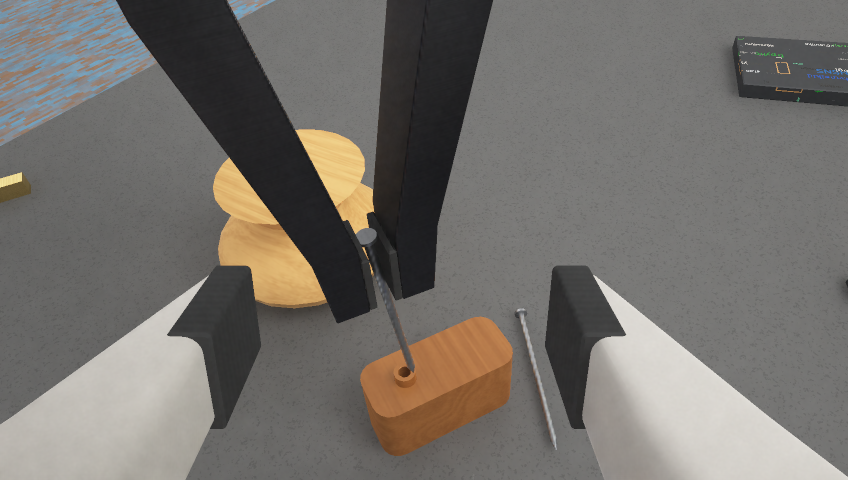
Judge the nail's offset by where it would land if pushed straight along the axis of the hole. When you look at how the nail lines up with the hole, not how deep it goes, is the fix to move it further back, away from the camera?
Yes
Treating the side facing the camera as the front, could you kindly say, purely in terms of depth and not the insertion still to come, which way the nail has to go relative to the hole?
Toward the back
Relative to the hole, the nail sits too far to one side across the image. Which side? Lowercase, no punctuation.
right
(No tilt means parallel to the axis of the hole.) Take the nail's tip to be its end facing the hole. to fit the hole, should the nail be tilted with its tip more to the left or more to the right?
left
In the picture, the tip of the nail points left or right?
right
